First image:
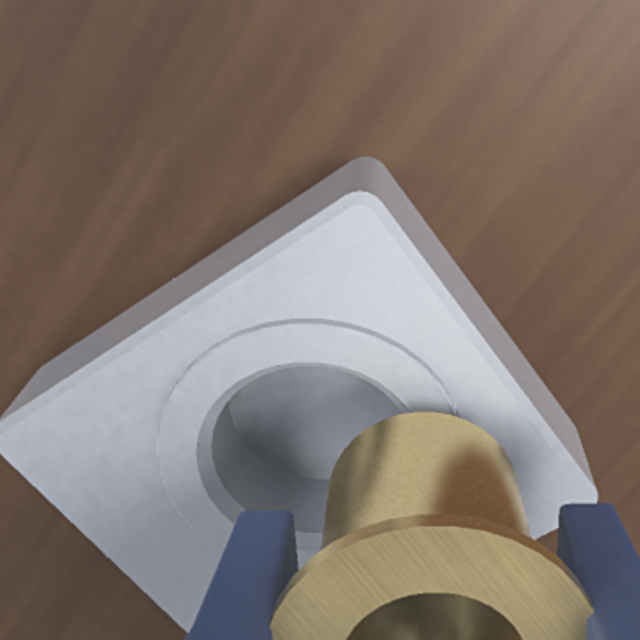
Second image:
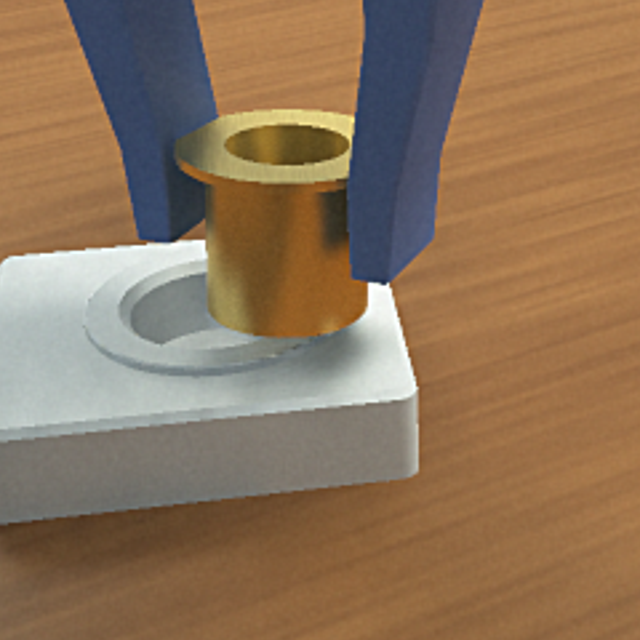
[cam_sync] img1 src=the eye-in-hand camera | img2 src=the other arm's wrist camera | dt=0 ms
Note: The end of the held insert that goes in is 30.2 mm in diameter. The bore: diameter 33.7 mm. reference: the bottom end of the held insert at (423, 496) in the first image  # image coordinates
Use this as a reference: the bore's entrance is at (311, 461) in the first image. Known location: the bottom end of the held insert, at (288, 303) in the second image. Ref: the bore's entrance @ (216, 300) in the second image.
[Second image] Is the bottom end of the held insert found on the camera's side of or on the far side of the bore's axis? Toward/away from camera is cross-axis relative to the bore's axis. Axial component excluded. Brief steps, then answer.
The second image: leading end at (288, 303), bore at (216, 300)
The first image: leading end at (423, 496), bore at (311, 461)
Let g be the gap along the axis, d the offset away from the second image's camera, and s the offset to the right in the second image
s ≈ 13.6 mm
In the second image it looks -1.8 mm out along the axis: 0.88 g + 0.47 d - 0.01 s = -1.8
In the first image it looks 2.7 mm out along the axis: 0.64 g - 0.55 d - 0.53 s = 2.7
Solving: g = 4.8 mm, d = -12.5 mm
Answer: Camera's side

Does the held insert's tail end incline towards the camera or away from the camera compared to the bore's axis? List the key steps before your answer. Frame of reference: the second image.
If it were straight, the held insert would be seen about 62° from end-on
It's seen about 66° from end-on
Its tail end leans 66 - 62 = 4° away from the camera, so its leading end points towards the camera
Answer: Away

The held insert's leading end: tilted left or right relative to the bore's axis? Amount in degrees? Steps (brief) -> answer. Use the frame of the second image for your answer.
Leading end at (288, 303)
30 mm back along its center line: (287, 154)
If it were straight, that would be at (278, 158)
The difference has a component of 9.7 px right
At about 5.51 px/mm, that's 9.7 / 5.51 = 1.8 mm
Its tail end leans asin(1.8 / 30) = 3° that way, so its leading end points left
Answer: 3° left

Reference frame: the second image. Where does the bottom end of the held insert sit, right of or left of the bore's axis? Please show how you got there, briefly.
Leading end at (288, 303), bore at (216, 300)
Gap along the axis ≈ 4.7 mm
Pushed straight in, it lands at (289, 325)
Its miss has a component of 71.1 px right
Scale that way ≈ 5.24 px/mm
Offset = 71.1 / 5.24 = 13.6 mm
Answer: Right
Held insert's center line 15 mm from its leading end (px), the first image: (427, 566)
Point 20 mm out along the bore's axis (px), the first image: (295, 559)
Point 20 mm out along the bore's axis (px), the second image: (208, 208)
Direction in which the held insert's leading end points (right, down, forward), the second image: [-0.04, 0.94, 0.34]
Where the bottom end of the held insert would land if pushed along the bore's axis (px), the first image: (422, 475)
